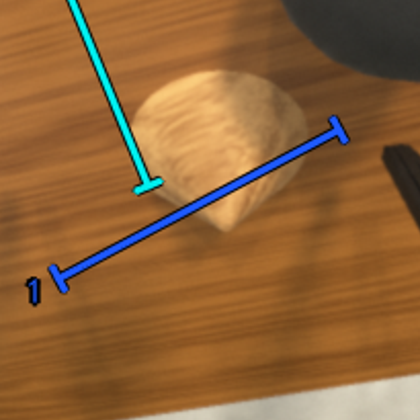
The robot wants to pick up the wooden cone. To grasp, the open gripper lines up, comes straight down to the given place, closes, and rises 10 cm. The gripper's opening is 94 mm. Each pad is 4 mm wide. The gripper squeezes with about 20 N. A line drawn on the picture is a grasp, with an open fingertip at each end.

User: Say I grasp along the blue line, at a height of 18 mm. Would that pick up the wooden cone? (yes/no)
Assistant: no
